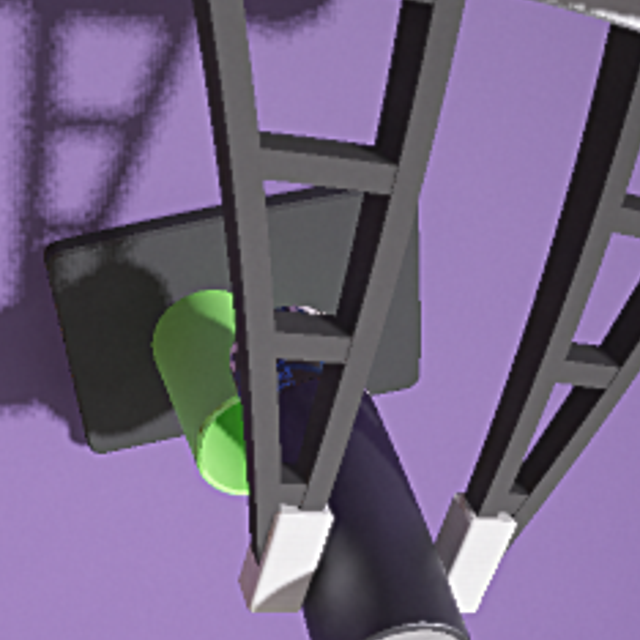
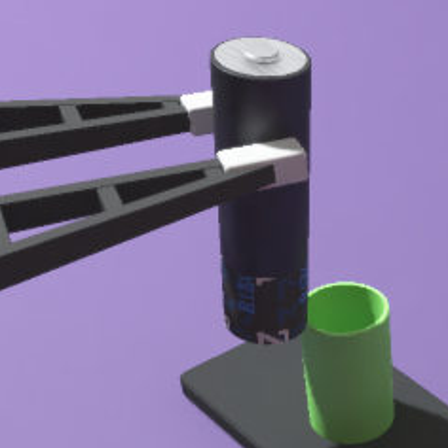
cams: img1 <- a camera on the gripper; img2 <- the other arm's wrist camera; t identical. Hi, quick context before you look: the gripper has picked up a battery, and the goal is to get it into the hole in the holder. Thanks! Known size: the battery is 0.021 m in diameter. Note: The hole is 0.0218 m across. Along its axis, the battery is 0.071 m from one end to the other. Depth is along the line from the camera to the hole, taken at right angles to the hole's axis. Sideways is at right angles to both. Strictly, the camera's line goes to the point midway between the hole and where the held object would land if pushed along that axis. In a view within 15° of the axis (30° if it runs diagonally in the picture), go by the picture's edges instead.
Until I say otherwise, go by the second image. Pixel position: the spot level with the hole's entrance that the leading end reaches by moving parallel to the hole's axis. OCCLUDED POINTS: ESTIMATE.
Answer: [267, 326]
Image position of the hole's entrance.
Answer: [343, 307]
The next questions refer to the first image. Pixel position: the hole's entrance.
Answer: [257, 445]
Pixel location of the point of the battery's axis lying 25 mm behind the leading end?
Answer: [323, 448]
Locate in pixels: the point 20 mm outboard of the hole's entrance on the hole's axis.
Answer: [288, 512]
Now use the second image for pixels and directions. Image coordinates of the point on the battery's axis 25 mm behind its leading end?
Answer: [264, 237]
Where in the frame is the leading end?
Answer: [266, 320]
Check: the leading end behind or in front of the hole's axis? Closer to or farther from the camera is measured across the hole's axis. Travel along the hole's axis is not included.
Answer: in front
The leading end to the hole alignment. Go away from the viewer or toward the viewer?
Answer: away
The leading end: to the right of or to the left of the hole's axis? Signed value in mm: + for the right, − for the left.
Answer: -20.2
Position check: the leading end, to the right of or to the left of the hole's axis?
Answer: left
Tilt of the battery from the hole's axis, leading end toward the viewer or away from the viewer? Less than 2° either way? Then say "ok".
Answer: ok
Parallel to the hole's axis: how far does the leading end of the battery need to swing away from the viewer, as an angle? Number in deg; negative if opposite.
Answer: -1.3
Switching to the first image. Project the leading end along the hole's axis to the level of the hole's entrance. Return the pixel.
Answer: [283, 348]
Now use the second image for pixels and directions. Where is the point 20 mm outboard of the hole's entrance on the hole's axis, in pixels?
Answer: [338, 243]
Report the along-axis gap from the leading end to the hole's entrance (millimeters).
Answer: 2.0
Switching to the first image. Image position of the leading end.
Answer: [286, 354]
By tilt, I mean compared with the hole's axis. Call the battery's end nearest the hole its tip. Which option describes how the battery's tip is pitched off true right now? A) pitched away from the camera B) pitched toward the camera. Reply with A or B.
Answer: B
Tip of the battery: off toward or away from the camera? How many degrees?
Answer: Toward, 2.5°
